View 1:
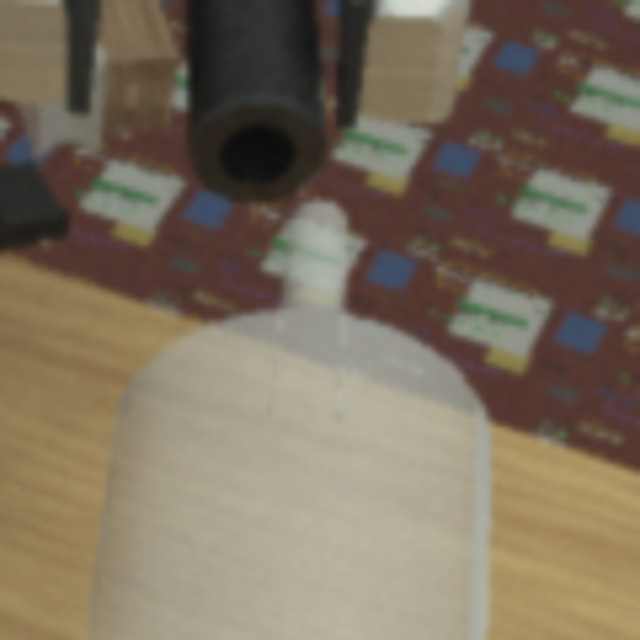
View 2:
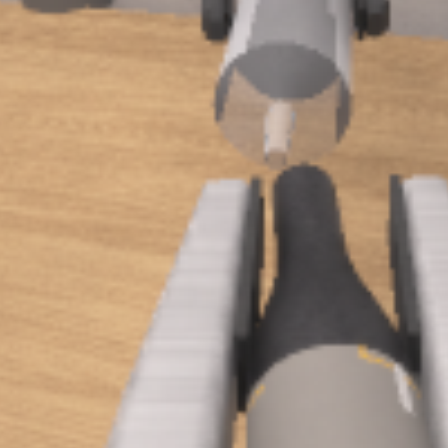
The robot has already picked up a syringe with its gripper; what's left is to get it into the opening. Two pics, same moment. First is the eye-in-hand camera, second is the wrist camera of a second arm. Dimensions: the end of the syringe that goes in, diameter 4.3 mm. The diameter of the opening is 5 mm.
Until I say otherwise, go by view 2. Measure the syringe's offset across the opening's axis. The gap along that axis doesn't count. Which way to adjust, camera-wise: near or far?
Far.

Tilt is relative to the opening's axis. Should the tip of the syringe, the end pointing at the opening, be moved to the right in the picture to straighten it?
Yes

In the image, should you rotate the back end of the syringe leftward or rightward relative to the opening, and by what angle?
Leftward, 5.9°

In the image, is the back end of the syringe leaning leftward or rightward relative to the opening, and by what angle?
Rightward, 5.9°

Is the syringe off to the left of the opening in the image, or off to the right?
It's off to the left.

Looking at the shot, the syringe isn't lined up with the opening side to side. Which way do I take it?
Right

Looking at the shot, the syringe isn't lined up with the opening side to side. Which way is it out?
Left
